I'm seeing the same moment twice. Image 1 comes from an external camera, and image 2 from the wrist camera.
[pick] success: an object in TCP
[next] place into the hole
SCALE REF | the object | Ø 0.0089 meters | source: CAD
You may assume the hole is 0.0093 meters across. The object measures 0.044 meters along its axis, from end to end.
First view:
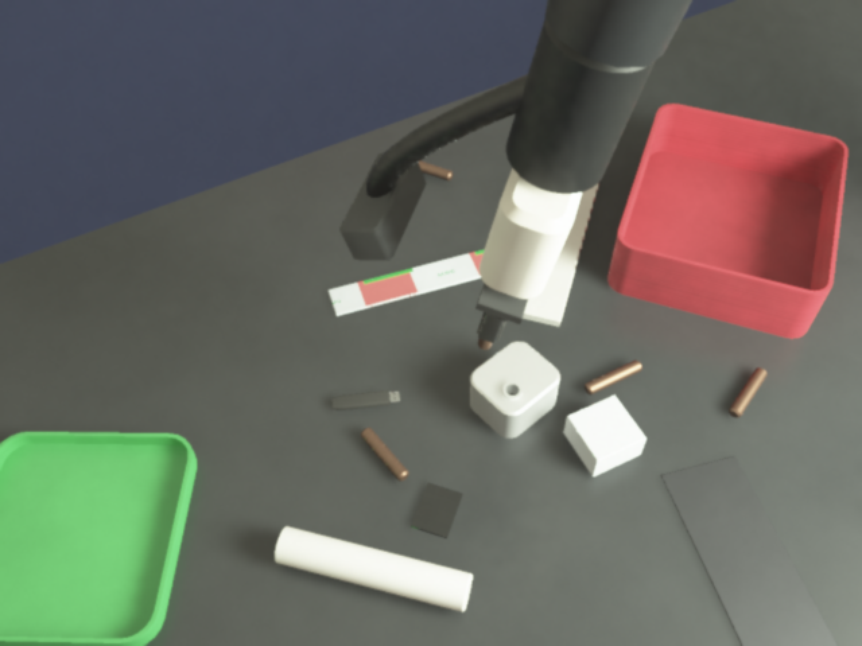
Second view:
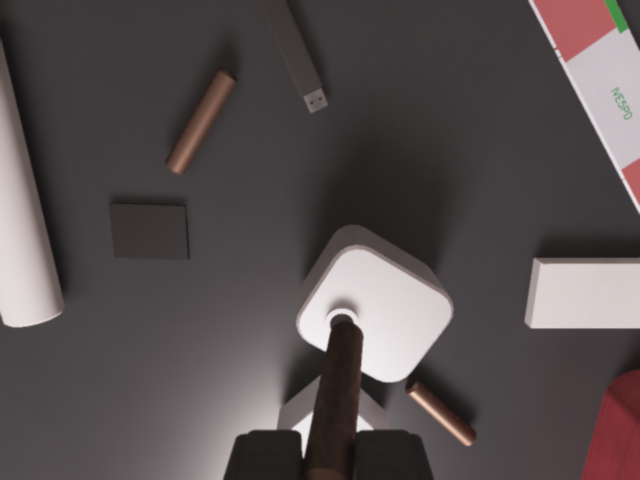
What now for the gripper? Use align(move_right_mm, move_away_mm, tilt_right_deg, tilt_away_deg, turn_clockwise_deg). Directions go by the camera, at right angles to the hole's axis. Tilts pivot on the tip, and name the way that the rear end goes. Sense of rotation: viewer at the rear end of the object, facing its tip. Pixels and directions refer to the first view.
align(20.2, -3.6, -4, 8, 0)
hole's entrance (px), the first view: (512, 389)
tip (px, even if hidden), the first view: (484, 344)
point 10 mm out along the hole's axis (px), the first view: (513, 381)
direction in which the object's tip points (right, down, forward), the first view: [-0.04, 0.48, 0.88]
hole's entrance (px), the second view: (341, 324)
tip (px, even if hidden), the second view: (346, 333)
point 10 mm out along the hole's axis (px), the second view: (342, 338)
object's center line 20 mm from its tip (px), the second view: (339, 387)
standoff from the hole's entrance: 43 mm
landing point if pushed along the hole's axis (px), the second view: (341, 273)
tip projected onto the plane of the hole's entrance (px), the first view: (482, 382)
